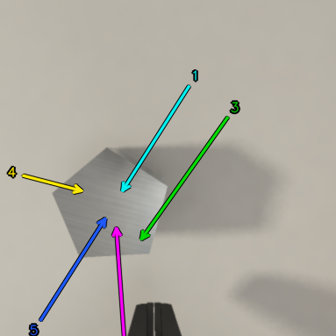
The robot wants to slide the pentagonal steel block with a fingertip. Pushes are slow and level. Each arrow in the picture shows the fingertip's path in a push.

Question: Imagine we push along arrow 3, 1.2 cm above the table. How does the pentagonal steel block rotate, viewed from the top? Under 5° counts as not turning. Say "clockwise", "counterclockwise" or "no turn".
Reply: clockwise
